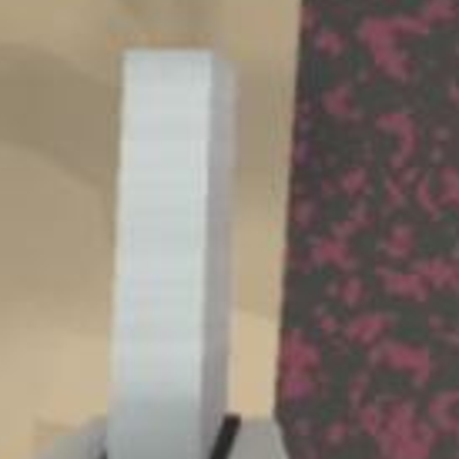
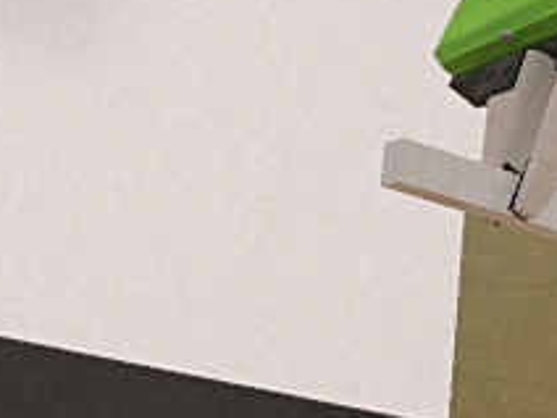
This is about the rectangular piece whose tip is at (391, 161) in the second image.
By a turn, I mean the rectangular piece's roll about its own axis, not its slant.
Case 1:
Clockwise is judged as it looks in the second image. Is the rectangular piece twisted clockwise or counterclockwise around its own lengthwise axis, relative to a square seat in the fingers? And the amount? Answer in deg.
0°
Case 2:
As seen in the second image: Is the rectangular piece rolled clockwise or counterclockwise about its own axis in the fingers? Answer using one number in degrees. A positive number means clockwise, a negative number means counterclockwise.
0
